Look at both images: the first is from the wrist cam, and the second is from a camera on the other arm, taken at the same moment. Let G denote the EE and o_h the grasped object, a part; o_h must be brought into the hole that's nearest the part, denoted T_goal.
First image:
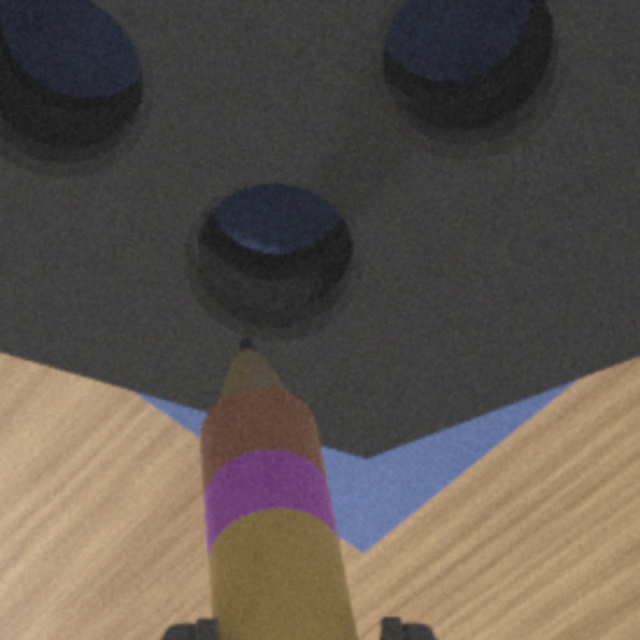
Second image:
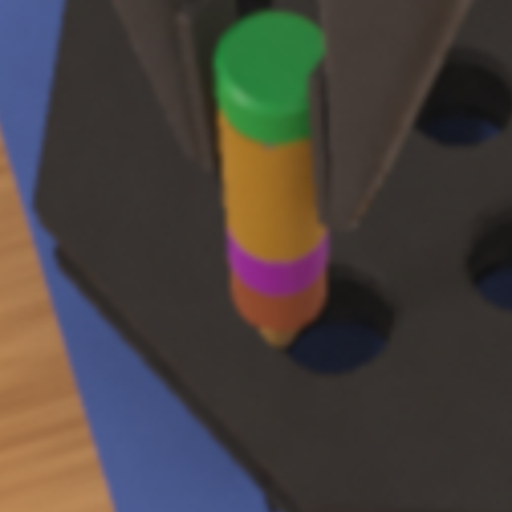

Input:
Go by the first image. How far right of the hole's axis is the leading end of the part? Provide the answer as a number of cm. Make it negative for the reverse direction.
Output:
-0.37
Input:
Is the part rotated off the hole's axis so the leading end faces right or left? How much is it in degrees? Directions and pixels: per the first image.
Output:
Left, 5.7°
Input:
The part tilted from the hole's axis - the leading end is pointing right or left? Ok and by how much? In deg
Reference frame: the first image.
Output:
Left, 5.7°
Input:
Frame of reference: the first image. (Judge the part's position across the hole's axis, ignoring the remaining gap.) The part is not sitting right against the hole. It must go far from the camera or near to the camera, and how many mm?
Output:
Near to the camera, by 11.7 mm.
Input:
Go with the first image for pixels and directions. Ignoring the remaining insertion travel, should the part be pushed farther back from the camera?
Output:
No.
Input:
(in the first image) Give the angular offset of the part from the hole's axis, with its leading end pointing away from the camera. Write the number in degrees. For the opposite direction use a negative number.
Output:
0.5
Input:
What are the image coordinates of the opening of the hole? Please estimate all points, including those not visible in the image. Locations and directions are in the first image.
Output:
(275, 263)
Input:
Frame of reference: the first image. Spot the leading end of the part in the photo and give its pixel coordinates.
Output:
(246, 341)
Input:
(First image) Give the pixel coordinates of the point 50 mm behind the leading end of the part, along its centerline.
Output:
(275, 564)
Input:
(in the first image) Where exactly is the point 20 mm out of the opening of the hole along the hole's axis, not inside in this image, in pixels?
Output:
(273, 336)
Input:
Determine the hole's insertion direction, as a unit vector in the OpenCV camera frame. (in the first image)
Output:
[-0.01, -0.64, 0.77]
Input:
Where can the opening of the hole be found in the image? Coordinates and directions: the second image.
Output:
(332, 314)
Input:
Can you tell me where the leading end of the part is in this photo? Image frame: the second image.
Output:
(279, 347)
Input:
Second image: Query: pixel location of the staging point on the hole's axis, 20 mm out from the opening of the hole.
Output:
(325, 260)
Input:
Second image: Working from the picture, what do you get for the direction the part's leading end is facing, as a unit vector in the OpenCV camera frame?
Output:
[-0.08, 0.29, 0.95]
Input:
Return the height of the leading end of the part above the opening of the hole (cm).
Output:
0.24 cm
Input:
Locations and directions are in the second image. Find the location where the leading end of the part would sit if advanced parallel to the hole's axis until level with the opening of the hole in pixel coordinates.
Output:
(280, 353)
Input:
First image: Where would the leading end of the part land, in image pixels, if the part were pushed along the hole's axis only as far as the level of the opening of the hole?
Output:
(246, 333)
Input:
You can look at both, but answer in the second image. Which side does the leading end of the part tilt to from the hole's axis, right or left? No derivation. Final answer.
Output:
Left
